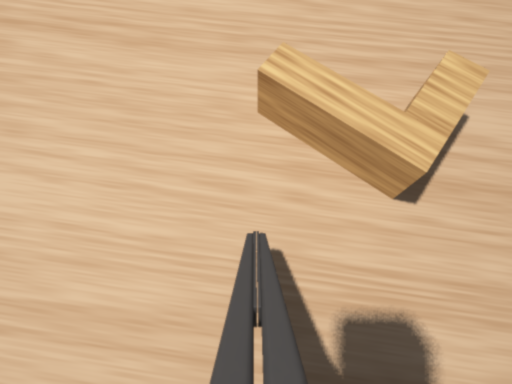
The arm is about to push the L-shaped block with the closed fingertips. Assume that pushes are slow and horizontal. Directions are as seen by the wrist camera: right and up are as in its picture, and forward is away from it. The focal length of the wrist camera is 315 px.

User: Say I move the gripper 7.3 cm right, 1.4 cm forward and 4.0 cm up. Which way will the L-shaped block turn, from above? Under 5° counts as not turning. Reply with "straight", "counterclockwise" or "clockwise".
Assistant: counterclockwise

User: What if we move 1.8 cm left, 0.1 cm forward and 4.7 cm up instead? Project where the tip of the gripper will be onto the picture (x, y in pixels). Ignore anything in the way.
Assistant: (210, 119)

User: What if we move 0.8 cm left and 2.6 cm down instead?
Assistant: (236, 307)

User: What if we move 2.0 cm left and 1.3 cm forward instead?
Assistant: (210, 235)

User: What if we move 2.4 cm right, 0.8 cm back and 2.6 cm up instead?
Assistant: (321, 171)
